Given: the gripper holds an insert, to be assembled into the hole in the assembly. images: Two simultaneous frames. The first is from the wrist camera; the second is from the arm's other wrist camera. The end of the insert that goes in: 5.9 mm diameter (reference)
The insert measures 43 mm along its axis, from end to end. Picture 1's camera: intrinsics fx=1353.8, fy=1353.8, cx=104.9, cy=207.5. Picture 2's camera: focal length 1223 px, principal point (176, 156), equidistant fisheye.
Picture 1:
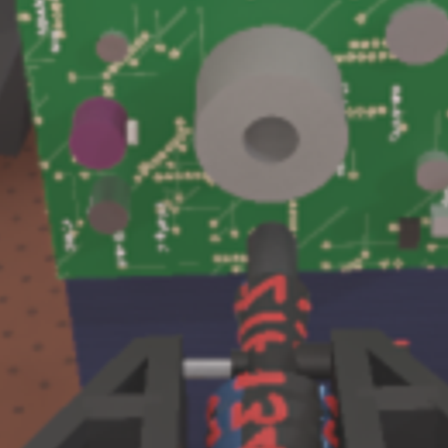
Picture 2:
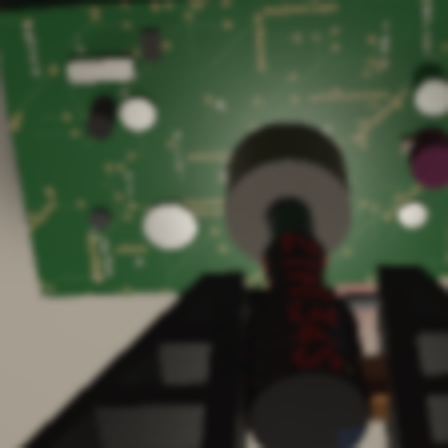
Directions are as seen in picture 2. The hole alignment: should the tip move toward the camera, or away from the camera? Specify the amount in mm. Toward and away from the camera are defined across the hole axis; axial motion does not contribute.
6.4 mm away
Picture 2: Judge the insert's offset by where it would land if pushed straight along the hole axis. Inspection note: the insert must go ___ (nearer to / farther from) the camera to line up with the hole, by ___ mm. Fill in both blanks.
Farther from, 6.4 mm
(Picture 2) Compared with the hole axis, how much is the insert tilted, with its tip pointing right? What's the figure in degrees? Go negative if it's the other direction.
-1
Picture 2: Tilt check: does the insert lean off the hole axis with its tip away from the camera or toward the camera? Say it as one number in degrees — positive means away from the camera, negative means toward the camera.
4
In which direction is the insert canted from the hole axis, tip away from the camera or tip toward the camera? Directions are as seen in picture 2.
away
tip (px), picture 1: (272, 236)
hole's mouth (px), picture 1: (270, 139)
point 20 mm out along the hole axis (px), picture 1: (275, 241)
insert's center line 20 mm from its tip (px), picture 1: (272, 362)
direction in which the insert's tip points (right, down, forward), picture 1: [0.09, -0.64, 0.76]
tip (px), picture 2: (290, 219)
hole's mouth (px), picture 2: (288, 216)
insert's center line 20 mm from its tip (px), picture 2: (298, 300)
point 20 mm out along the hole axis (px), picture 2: (292, 300)
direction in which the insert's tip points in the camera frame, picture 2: [0.04, -0.43, 0.90]
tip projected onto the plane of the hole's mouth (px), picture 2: (288, 177)
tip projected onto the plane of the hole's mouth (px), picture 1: (270, 184)
